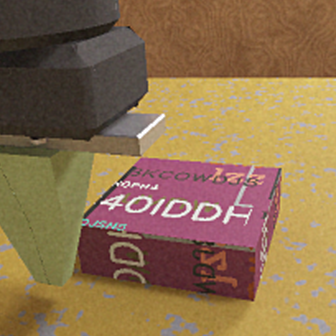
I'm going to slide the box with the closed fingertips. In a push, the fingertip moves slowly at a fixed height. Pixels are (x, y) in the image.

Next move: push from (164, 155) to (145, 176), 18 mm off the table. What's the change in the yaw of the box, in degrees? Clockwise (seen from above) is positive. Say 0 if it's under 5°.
-10
